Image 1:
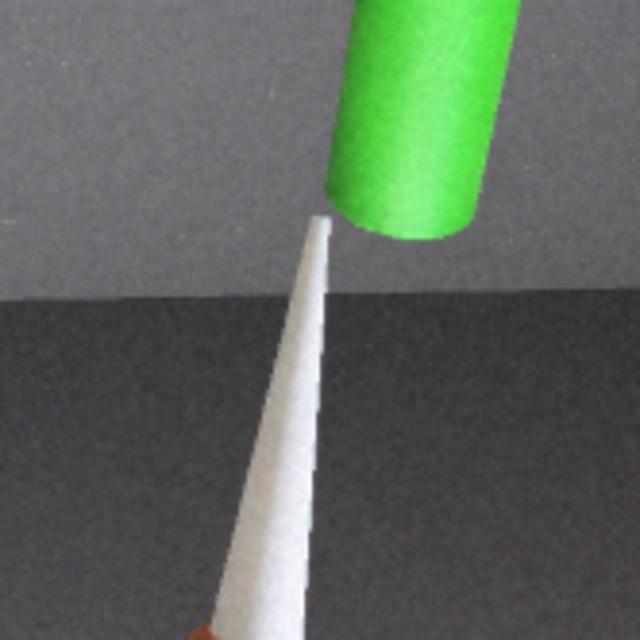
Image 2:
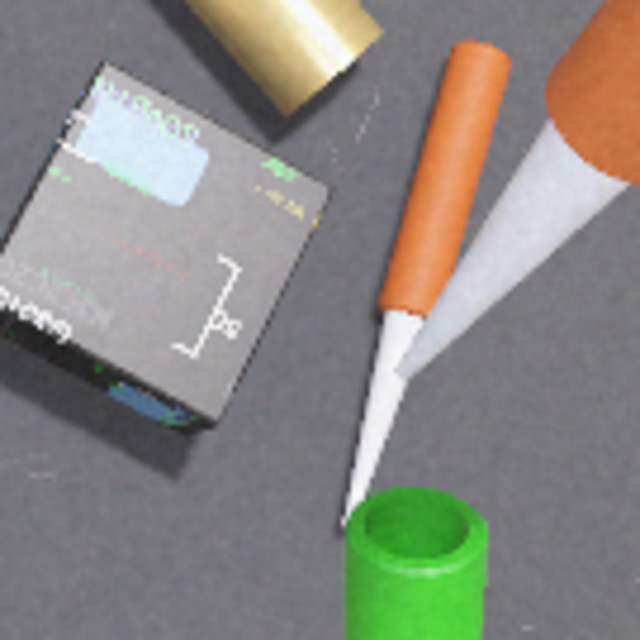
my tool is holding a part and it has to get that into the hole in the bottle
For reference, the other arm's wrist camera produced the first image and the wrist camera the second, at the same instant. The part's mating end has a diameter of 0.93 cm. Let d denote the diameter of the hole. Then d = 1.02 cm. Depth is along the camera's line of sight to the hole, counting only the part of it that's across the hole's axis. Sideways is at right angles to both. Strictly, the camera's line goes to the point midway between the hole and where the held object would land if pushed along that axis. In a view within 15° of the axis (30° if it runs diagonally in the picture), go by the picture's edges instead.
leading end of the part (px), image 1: (320,216)
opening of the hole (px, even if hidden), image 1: (398,199)
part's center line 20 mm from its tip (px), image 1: (291,406)
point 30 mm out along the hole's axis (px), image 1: (352,437)
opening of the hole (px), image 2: (416,526)
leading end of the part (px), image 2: (402,372)
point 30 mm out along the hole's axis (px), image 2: (426,254)
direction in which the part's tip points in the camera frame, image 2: [-0.30, 0.57, 0.76]
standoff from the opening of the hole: 9.9 mm
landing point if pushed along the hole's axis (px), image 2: (400,454)
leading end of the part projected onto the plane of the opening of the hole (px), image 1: (333,136)

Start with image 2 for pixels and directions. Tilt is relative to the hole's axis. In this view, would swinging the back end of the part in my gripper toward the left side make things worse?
No

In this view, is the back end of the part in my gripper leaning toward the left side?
No

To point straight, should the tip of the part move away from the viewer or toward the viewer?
toward

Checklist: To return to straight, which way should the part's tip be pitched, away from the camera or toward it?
The tip should be pitched 26° toward the camera.

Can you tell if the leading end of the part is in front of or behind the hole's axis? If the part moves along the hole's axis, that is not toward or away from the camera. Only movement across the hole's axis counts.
behind

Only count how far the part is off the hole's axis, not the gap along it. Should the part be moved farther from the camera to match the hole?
No

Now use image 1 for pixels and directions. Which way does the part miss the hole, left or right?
left

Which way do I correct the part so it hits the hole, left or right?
right
